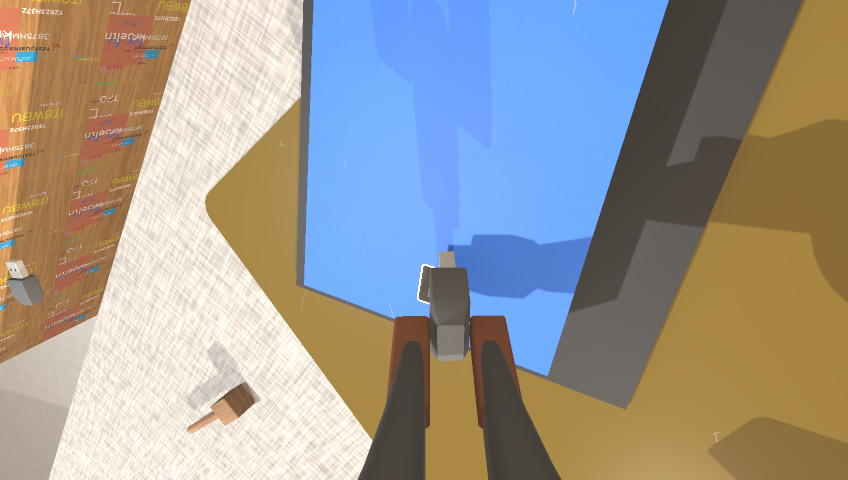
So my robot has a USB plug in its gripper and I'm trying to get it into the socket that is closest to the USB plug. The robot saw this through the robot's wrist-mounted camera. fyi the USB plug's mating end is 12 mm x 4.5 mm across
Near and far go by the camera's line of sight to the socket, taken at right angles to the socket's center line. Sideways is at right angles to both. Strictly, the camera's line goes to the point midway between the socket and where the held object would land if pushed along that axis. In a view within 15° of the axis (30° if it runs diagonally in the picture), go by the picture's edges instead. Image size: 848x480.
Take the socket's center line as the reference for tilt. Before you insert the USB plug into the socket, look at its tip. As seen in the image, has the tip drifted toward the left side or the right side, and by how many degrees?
The left side, 23 degrees
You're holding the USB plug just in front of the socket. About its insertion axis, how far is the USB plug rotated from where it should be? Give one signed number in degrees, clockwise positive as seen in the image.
-8°
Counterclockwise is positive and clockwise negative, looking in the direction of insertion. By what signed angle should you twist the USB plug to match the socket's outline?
-8°
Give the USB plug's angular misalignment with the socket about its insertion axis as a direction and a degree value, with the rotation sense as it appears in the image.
anticlockwise 8 deg
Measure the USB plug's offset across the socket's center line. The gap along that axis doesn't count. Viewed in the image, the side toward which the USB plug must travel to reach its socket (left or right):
Left
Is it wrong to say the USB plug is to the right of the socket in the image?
No
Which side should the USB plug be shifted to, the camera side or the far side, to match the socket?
The far side, 10.2 mm.
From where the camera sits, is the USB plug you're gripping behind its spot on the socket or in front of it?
In front
